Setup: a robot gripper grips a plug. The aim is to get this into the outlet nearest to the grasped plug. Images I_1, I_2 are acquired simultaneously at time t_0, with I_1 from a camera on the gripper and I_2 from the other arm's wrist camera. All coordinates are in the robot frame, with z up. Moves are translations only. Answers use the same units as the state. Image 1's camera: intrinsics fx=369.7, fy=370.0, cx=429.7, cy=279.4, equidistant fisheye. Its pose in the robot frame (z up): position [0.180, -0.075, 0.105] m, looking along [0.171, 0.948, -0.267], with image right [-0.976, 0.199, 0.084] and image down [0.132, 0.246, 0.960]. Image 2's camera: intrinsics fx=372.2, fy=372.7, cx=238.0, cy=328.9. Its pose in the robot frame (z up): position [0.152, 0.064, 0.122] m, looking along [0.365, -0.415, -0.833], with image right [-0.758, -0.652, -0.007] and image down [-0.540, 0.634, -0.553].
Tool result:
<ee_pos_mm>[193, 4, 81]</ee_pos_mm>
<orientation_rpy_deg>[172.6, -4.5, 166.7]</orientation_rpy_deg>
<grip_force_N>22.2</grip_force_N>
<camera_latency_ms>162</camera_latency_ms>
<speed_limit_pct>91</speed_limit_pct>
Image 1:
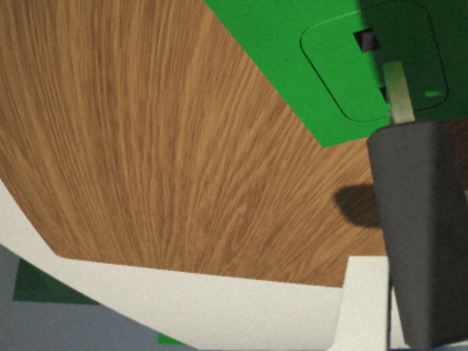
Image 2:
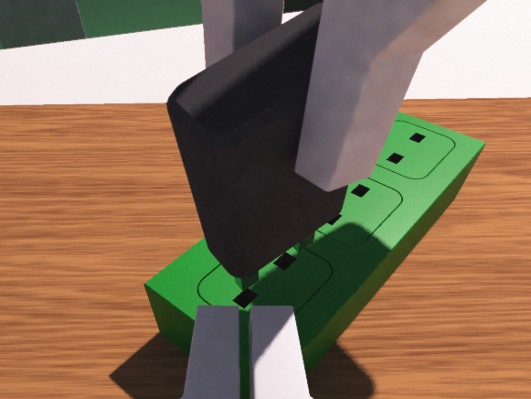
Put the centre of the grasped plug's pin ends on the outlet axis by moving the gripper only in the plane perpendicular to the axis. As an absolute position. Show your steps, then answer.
Now at [193, 4, 81]
Move by [3, -1, 0]
x: 193 + 3 = 196
y: 4 - 1 = 3
z: 81 + 0 = 81
Final answer: [196, 3, 81]
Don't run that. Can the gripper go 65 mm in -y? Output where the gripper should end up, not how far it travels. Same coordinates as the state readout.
[193, -61, 81]
